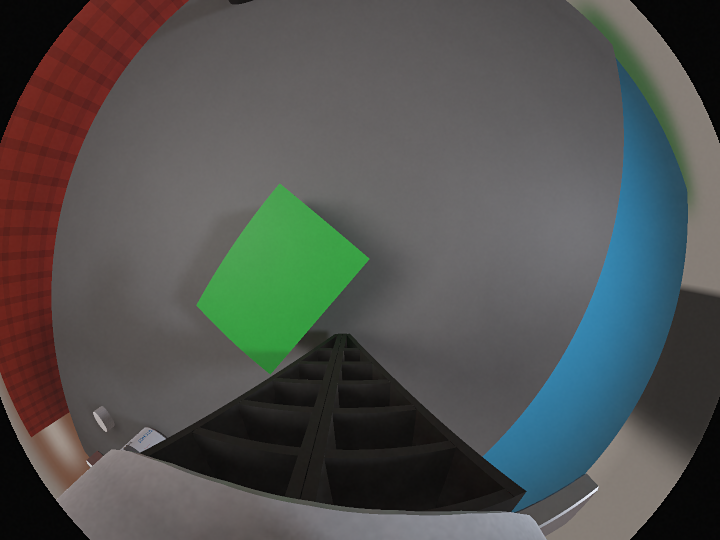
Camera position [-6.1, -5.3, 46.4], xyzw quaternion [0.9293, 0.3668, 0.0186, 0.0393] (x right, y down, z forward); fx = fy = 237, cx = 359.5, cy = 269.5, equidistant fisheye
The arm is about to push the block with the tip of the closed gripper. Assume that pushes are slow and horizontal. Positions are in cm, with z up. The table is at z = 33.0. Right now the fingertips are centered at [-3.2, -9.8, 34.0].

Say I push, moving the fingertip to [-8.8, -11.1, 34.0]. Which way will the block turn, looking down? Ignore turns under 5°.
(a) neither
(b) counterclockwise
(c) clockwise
c
